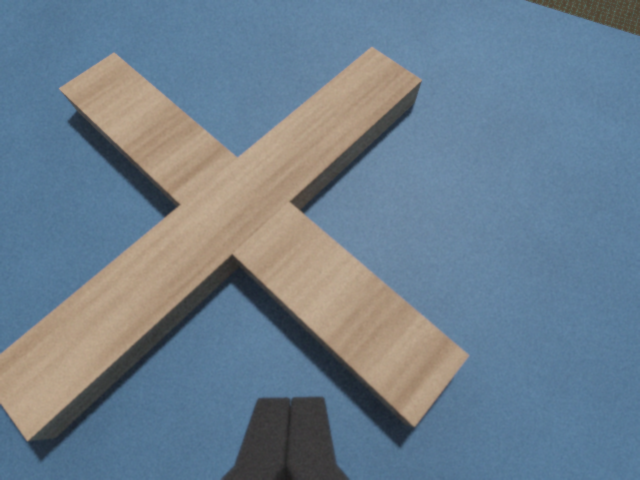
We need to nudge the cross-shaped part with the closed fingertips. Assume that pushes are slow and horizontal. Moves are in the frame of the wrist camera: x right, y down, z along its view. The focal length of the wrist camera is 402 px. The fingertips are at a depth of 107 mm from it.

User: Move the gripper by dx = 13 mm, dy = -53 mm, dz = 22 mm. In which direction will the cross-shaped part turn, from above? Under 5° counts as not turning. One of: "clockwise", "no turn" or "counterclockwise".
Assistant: counterclockwise
